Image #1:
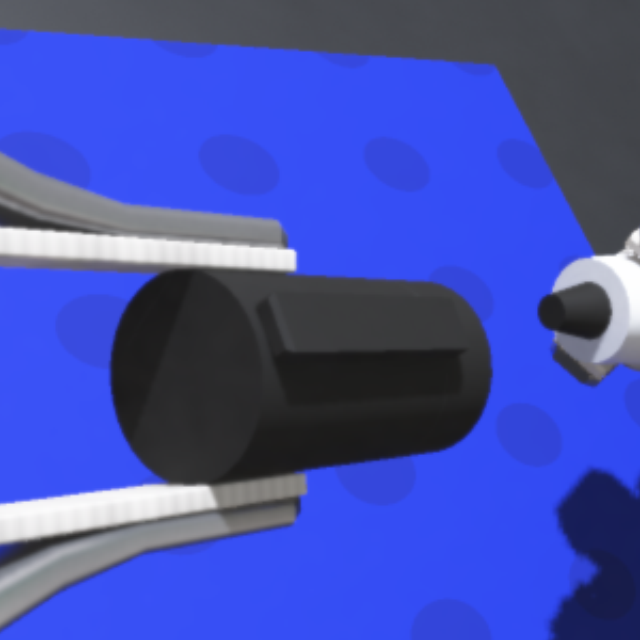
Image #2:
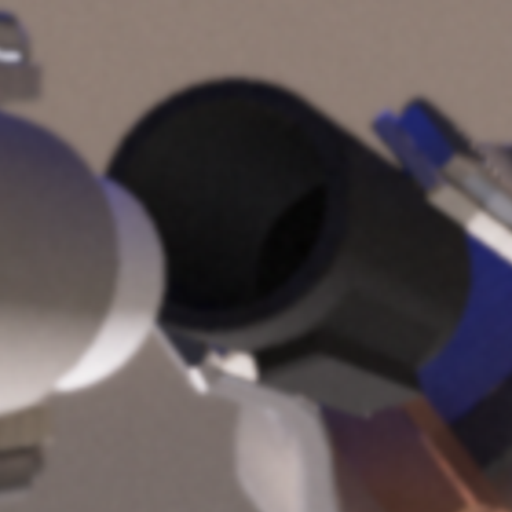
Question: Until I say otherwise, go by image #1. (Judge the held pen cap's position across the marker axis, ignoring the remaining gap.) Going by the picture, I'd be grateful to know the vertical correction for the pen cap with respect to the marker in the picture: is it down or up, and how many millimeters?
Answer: Up, 5.8 mm
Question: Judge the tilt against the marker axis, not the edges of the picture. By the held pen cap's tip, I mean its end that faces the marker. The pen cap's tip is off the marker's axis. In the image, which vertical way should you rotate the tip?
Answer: Up
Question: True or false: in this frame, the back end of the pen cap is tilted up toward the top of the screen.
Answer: True
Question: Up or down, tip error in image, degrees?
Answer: Down 2°
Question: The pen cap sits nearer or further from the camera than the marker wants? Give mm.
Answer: Further, 4.6 mm.
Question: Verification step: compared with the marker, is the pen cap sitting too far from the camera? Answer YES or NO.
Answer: YES
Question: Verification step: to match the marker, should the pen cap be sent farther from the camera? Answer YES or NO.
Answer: NO
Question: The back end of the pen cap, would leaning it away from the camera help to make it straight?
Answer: Yes
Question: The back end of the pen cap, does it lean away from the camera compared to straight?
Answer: No
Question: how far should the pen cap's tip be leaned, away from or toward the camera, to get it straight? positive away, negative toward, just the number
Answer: -7°
